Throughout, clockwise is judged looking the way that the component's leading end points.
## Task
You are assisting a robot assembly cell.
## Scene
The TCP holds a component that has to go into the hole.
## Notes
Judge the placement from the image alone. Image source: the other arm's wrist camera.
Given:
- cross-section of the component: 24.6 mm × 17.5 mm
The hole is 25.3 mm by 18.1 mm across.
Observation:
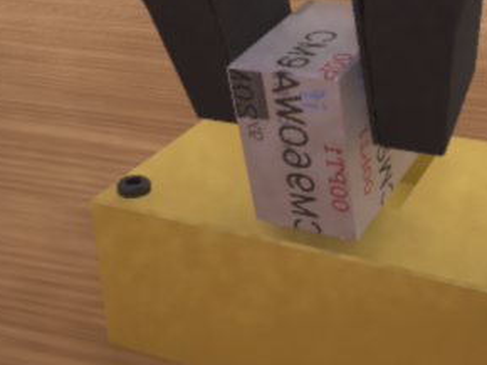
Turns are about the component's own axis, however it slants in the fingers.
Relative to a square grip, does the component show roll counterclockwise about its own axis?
No
